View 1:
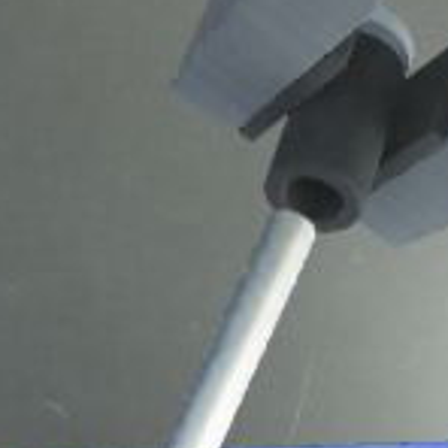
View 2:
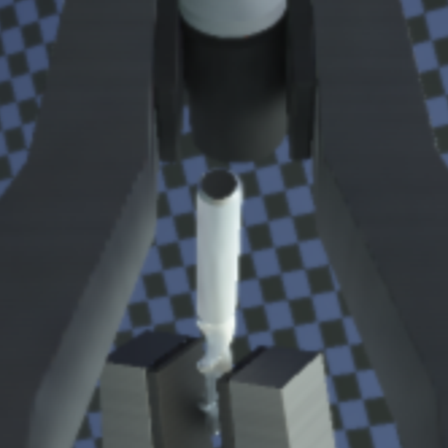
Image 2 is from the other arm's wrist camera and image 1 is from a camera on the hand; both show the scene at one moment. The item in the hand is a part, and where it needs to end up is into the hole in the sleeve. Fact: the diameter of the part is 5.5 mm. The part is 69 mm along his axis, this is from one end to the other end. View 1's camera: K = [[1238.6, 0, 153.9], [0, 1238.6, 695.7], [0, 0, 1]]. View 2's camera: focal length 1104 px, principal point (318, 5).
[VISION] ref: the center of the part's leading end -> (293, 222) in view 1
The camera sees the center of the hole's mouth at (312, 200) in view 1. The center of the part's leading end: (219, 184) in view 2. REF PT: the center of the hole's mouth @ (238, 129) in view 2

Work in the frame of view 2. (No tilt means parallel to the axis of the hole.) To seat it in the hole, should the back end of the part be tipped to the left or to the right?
right
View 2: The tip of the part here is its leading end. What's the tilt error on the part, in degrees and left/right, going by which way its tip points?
3° right
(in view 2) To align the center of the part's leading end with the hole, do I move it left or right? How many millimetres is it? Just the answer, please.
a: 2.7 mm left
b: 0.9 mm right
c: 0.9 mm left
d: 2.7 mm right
d
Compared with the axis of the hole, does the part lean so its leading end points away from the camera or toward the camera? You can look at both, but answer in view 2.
toward
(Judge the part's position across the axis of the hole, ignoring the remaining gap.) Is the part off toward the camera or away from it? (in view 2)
toward
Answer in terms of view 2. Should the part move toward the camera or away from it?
away
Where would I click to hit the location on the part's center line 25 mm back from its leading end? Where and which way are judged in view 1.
(202, 421)
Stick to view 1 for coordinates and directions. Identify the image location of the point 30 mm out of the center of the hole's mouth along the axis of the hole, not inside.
(235, 431)
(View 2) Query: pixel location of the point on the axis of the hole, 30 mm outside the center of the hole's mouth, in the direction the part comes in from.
(245, 280)
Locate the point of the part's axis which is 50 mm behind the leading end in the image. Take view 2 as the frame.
(214, 368)
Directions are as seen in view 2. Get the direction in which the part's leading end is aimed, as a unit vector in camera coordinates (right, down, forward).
[0.08, -0.68, -0.72]
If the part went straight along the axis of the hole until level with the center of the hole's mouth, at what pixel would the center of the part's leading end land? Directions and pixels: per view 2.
(216, 149)
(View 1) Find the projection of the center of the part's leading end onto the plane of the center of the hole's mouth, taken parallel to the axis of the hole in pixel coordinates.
(309, 175)
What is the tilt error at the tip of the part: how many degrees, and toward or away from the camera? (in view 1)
5° toward the camera
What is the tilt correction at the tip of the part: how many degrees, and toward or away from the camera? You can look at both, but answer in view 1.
5° away from the camera
